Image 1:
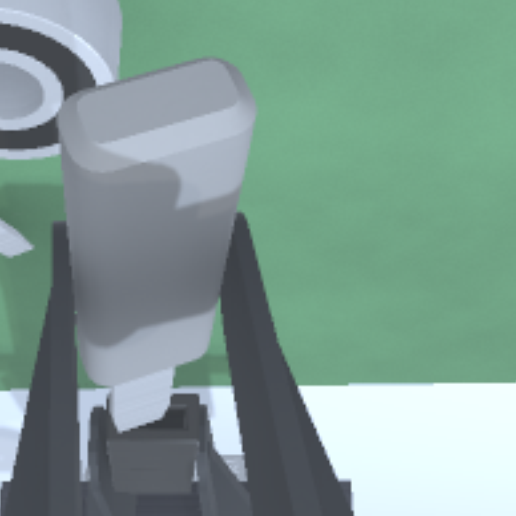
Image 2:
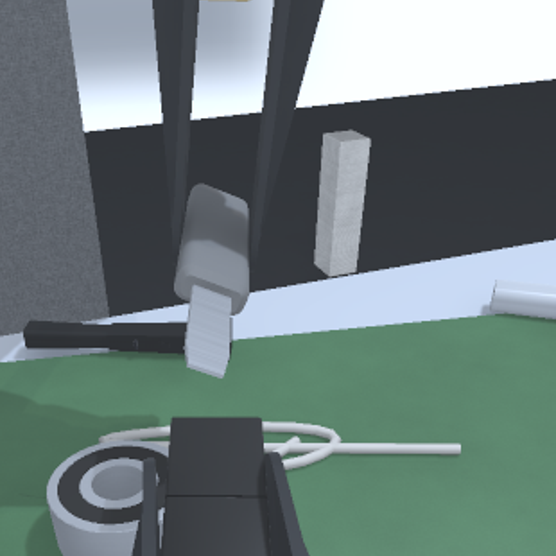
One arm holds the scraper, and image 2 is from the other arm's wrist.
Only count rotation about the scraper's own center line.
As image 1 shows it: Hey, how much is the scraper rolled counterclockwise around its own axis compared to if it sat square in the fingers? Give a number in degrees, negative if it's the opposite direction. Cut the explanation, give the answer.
16
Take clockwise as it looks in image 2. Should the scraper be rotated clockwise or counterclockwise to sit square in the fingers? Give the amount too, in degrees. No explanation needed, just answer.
counterclockwise, 16°
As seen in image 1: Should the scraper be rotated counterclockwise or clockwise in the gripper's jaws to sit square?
clockwise
